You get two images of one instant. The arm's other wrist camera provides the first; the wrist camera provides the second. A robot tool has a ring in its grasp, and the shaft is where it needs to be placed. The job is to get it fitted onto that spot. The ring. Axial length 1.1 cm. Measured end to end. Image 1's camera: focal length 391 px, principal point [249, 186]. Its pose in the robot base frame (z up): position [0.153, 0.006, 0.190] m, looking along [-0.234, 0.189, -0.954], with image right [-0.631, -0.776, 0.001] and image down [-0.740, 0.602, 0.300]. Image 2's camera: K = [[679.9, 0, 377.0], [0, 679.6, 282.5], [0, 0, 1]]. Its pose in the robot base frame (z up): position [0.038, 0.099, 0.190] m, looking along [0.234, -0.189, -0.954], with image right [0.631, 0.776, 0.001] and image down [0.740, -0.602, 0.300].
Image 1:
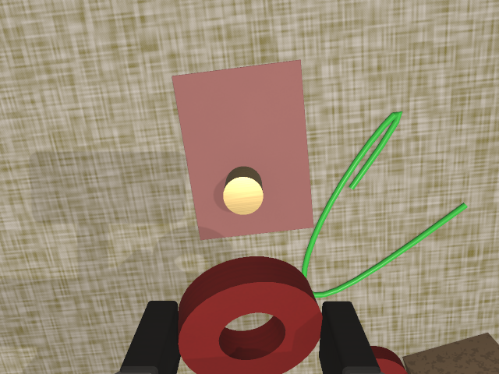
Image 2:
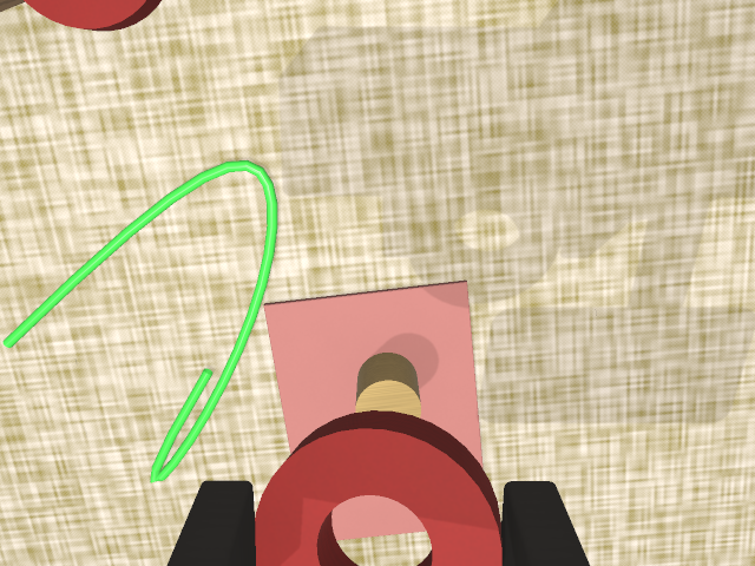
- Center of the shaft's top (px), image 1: [243, 196]
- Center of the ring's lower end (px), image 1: [246, 308]
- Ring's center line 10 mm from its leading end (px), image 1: [252, 335]
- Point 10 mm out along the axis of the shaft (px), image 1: [242, 203]
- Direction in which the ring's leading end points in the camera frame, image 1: [-0.16, -0.48, 0.86]
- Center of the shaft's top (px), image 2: [388, 410]
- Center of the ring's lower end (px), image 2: [383, 522]
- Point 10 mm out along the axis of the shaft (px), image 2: [389, 428]
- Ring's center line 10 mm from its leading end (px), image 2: [374, 550]
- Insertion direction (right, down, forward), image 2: [0.00, -0.30, 0.95]
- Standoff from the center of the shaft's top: 67 mm
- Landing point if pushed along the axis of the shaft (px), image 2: [381, 365]
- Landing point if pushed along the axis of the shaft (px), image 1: [247, 223]
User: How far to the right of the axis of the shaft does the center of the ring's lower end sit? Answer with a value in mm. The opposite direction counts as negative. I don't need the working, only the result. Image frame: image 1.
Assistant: 2
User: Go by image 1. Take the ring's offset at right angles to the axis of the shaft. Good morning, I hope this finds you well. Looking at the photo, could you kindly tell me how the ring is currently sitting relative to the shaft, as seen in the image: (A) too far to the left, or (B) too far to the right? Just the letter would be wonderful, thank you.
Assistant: B
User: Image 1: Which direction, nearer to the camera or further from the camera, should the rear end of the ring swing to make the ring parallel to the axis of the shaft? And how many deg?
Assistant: 12 degrees nearer
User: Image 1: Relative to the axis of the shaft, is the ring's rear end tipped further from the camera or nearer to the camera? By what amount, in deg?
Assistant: 12 degrees further
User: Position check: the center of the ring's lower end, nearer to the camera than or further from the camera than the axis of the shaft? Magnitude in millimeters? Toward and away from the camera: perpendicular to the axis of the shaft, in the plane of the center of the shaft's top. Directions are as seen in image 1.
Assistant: 13 mm further
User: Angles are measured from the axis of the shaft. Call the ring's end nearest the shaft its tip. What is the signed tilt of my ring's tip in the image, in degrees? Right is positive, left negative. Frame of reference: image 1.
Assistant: -10°
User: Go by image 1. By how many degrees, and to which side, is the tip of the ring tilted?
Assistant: 10° to the left
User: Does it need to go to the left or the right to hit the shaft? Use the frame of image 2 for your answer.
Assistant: right
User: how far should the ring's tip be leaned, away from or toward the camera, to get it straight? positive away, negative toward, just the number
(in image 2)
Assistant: -12°
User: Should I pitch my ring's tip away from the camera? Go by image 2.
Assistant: No.
